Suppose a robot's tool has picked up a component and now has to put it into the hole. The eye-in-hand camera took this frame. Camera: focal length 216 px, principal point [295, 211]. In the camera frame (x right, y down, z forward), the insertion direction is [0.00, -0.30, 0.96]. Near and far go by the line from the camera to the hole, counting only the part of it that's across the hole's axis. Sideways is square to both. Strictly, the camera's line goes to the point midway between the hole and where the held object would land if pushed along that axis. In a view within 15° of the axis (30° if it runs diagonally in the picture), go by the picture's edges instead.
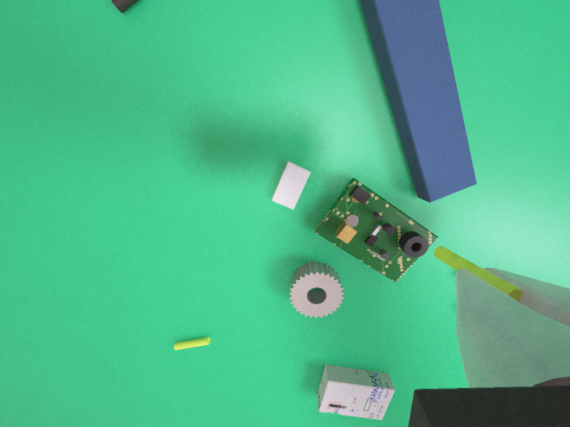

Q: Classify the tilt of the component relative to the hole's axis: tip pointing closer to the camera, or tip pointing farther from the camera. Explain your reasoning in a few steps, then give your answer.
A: If it were straight, the component would be seen about 42° from end-on
It's seen about 48° from end-on
Its rear end leans 48 - 42 = 6° farther from the camera, so its tip points closer to the camera
Final answer: Closer
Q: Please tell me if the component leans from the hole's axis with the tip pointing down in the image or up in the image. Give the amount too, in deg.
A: Down, 5°
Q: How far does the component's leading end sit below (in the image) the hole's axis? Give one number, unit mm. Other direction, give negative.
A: -5.1
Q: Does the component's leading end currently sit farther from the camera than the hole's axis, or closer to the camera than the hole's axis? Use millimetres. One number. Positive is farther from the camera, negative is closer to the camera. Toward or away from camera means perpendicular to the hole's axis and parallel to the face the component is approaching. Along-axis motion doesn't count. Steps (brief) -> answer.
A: Tip at [439, 252], hole at [416, 247]
Gap along the axis ≈ 40.0 mm
Pushed straight in, it lands at [395, 219]
Its miss has a component of 34.5 px closer to the camera
Scale that way ≈ 1.52 px/mm
Offset = 34.5 / 1.52 = 22.7 mm
Final answer: -22.7
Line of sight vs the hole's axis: 38°
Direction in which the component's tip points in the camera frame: [-0.13, -0.28, 0.95]
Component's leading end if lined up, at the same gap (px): [466, 289]
